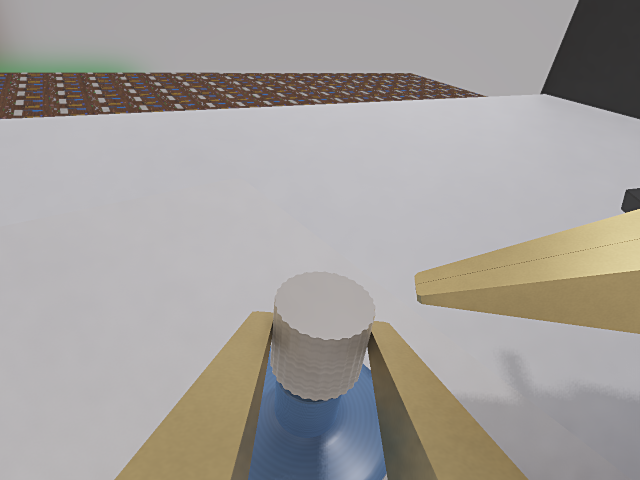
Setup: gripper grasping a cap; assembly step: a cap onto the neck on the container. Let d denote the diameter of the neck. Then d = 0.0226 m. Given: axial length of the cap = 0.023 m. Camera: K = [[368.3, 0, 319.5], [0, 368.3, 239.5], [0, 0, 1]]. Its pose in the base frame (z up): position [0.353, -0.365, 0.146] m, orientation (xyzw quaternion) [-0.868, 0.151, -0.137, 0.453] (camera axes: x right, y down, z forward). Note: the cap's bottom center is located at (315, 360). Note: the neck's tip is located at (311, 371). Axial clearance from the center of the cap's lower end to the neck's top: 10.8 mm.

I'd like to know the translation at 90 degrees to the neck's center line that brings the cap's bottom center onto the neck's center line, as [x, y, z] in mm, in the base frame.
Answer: [1.0, 3.8, 0.0]

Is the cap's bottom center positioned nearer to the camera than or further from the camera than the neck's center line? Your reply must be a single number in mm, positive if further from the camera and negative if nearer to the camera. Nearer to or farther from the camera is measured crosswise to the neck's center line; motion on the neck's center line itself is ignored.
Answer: -4

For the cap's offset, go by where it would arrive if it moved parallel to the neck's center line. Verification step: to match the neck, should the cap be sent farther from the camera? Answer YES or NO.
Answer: YES

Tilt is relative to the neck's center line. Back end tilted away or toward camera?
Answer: away

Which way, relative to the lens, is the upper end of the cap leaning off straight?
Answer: Away from the lens

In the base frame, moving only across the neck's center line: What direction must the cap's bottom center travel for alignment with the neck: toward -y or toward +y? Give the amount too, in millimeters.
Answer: 4 mm +y

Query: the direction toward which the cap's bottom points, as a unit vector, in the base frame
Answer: [-0.03, -0.03, -1.00]

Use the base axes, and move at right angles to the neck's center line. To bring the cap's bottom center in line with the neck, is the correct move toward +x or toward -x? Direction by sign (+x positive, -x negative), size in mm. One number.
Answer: 1

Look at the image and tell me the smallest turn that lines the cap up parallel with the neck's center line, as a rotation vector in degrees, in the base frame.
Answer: [2, -2, 0]

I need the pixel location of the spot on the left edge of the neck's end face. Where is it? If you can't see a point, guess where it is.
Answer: (278, 366)

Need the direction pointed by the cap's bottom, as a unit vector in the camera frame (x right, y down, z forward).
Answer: [-0.12, 0.85, 0.52]

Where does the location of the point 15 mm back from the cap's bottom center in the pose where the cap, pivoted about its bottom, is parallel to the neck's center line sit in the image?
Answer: (320, 325)
